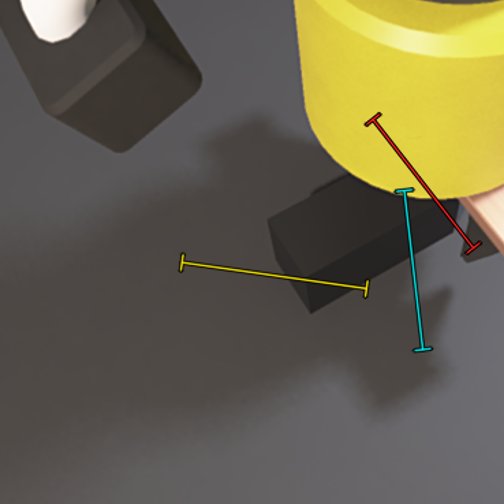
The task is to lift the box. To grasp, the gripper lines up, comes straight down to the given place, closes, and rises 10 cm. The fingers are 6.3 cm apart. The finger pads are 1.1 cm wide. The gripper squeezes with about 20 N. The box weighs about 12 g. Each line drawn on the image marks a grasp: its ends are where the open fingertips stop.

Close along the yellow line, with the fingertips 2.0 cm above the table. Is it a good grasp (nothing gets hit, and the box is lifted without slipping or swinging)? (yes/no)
no
